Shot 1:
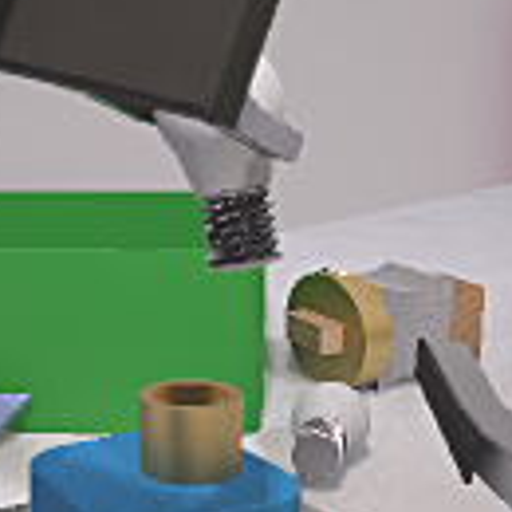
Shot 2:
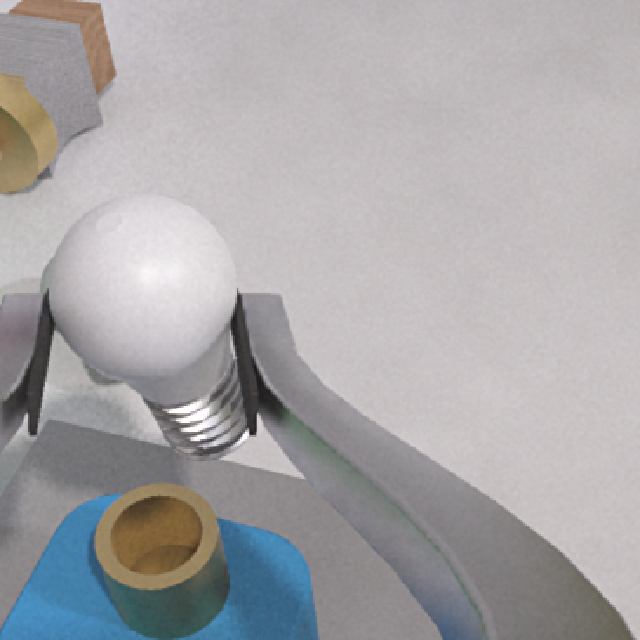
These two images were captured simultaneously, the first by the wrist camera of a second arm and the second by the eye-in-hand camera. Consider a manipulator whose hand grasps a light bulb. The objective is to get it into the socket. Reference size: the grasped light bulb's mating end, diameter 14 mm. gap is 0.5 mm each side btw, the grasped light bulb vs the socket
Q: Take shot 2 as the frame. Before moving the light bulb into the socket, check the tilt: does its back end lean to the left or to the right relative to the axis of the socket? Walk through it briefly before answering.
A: Lower end at (211, 422)
30 mm back along its center line: (139, 282)
If it were straight, that would be at (179, 266)
The difference has a component of 42.6 px to the left
At about 8.04 px/mm, that's 42.6 / 8.04 = 5.3 mm
Its back end leans asin(5.3 / 30) = 10° that way, so its lower end points to the right
=> Left
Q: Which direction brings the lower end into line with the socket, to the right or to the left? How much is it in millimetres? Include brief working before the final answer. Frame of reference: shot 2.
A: Lower end at (211, 422), socket at (156, 534)
Gap along the axis ≈ 27.0 mm
Pushed straight in, it lands at (234, 532)
Its miss has a component of 76.7 px to the right
Scale that way ≈ 6.29 px/mm
Offset = 76.7 / 6.29 = 12.2 mm
=> Left, 12.2 mm
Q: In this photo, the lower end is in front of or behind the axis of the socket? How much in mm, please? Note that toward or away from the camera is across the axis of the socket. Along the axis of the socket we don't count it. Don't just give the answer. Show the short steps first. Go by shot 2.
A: Shot 2: lower end at (211, 422), socket at (156, 534)
Shot 1: lower end at (245, 264), socket at (191, 394)
Let g be the gap along the axis, d the offset away from shot 2's camera, and s the offset to the right in shot 2
s ≈ 12.2 mm
In shot 2 it looks 12.6 mm out along the axis: 0.59 g + 0.81 d - 0.05 s = 12.6
In shot 1 it looks 23.3 mm out along the axis: 0.96 g + 0.27 d - 0.13 s = 23.3
Solving: g = 26.8 mm, d = -3.2 mm
=> In front, 3.2 mm
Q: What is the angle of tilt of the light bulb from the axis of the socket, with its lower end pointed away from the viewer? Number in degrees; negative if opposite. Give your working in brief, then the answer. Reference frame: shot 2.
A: If it were straight, the light bulb would be seen about 41° from end-on
It's seen about 40° from end-on
Its back end leans 41 - 40 = 1° toward the viewer, so its lower end points away from the viewer
=> +1
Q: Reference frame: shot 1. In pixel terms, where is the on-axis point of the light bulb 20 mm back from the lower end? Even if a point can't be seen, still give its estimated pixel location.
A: (227, 154)
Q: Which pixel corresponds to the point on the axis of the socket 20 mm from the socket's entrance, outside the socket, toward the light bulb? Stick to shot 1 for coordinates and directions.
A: (191, 292)
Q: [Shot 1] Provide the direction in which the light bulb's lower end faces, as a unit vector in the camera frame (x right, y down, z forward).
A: [0.17, 0.97, 0.16]
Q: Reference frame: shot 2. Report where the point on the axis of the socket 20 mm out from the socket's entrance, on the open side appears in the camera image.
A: (133, 455)
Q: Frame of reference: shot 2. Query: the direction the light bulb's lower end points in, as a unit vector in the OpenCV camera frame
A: [0.34, 0.67, 0.66]
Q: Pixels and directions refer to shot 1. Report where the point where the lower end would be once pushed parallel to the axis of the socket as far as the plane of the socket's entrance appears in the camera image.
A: (243, 407)
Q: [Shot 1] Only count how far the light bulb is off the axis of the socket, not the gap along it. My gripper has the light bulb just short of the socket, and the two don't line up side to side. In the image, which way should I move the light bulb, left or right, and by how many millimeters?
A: Left, 9.8 mm
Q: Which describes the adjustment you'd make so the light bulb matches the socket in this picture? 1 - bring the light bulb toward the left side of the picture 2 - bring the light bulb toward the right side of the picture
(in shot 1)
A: 1
